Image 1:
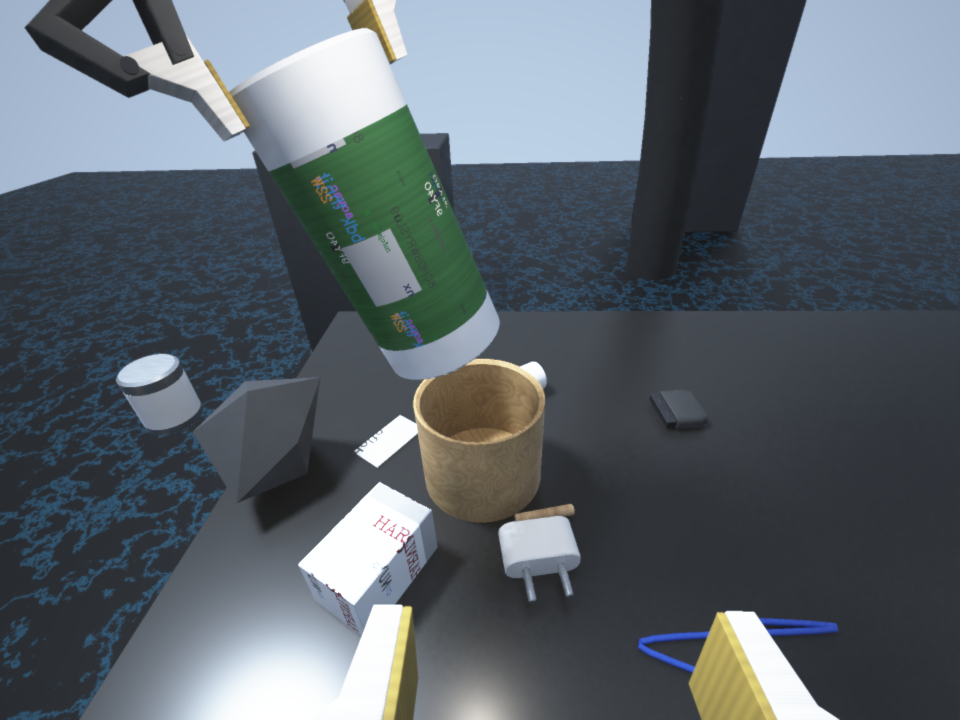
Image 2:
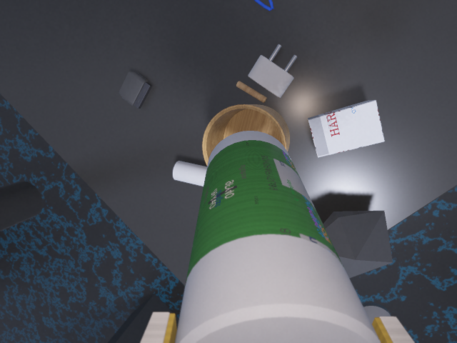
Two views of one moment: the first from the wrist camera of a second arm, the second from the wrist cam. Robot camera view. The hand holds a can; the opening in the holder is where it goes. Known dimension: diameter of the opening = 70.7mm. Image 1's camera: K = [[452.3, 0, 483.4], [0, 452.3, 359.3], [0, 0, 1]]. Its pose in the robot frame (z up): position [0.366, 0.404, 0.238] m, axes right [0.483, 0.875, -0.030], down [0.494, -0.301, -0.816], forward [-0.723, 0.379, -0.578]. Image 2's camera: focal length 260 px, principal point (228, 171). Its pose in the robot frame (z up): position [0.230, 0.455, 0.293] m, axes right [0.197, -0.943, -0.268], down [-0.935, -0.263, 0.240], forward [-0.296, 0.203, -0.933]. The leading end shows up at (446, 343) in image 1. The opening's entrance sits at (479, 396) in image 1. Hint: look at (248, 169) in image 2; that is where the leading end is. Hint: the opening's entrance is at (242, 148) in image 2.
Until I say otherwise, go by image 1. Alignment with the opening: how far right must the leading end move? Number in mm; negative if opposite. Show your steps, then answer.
Leading end at (446, 343), opening at (479, 396)
Gap along the axis ≈ 39.4 mm
Pushed straight in, it lands at (451, 399)
Its miss has a component of 27.6 px left
Scale that way ≈ 1.71 px/mm
Offset = 27.6 / 1.71 = 16.1 mm
So: 16.1
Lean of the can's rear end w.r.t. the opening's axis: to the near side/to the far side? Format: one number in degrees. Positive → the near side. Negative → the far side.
-2
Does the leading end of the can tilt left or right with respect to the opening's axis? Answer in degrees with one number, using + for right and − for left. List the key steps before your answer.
Leading end at (446, 343)
50 mm back along its center line: (403, 261)
If it were straight, that would be at (438, 254)
The difference has a component of 35.8 px left
At about 2.12 px/mm, that's 35.8 / 2.12 = 16.9 mm
Its rear end leans asin(16.9 / 50) = 20° that way, so its leading end points right
So: 20
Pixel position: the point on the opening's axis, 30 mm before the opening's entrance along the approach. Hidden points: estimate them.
(477, 354)
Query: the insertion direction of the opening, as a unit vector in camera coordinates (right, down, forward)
[0.03, 0.82, 0.58]
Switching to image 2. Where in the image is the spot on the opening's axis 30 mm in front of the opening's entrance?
(234, 154)
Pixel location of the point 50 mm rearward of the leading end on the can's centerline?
(253, 208)
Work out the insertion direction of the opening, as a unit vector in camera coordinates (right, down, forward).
[0.27, -0.24, 0.93]
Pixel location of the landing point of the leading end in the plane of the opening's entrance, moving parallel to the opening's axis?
(257, 159)
